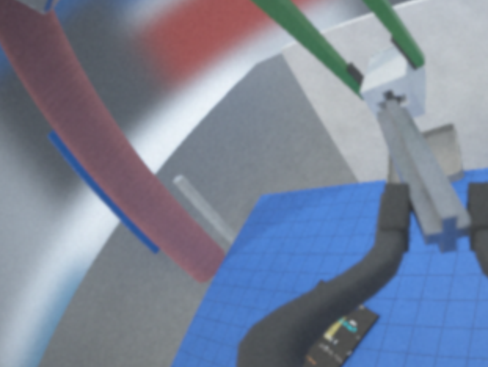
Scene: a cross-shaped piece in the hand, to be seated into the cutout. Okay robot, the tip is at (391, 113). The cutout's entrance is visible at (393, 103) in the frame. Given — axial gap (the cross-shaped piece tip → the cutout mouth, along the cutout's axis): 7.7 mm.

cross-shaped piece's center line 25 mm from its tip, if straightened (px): (386, 155)
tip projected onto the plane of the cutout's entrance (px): (393, 103)
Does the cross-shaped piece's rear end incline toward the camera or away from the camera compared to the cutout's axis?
toward
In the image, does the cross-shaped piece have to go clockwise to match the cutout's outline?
No.
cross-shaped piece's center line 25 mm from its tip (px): (405, 142)
